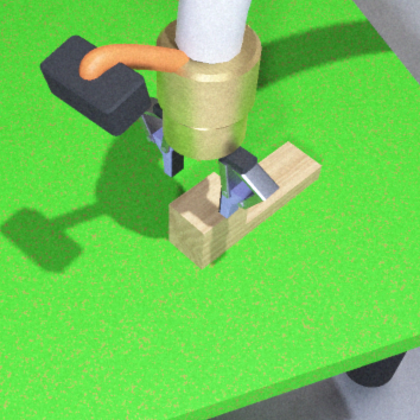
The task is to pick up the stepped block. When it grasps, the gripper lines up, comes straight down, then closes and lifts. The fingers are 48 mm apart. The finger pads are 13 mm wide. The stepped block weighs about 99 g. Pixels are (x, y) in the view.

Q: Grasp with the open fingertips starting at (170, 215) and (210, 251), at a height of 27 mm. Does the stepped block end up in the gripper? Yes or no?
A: Yes
